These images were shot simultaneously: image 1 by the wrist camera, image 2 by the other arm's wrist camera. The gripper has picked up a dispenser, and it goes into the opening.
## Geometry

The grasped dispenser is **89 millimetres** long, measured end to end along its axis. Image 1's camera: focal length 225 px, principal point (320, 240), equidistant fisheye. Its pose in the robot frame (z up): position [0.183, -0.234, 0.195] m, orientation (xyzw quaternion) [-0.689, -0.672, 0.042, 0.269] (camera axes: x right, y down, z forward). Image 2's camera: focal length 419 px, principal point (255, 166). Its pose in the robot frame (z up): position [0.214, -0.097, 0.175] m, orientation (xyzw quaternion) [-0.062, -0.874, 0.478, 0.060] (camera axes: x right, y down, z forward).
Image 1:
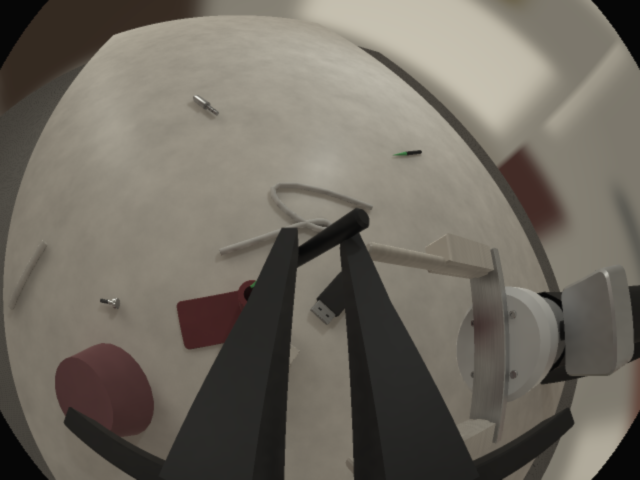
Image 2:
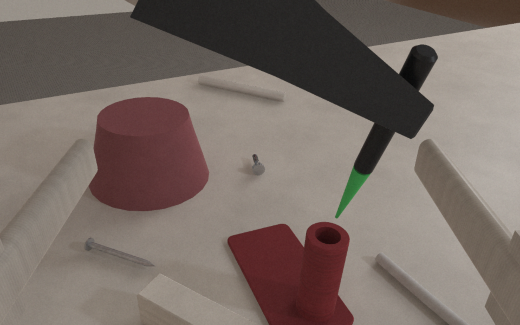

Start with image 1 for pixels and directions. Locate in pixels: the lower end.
(251, 286)
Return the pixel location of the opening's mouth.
(252, 294)
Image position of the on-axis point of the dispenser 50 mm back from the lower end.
(295, 258)
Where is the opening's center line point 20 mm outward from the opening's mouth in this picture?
(253, 287)
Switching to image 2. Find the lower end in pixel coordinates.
(336, 217)
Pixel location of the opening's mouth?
(327, 235)
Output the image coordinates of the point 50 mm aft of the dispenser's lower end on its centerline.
(376, 143)
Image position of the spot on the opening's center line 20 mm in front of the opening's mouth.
(334, 199)
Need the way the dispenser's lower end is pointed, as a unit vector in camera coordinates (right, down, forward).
[-0.12, 0.60, 0.79]
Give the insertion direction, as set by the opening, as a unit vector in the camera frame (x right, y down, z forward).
[-0.05, 0.84, 0.54]
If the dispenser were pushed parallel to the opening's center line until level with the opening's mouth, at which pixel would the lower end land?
(333, 233)
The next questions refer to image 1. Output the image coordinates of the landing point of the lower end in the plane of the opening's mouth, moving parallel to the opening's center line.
(251, 289)
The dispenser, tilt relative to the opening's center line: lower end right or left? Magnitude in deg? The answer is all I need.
left, 20.5°
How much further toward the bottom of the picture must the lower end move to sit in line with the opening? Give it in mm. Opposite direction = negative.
3
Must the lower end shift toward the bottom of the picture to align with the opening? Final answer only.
yes
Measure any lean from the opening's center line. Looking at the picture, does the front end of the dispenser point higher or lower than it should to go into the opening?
lower
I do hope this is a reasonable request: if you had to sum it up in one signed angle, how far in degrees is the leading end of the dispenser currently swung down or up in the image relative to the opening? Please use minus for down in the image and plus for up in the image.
-3.0°
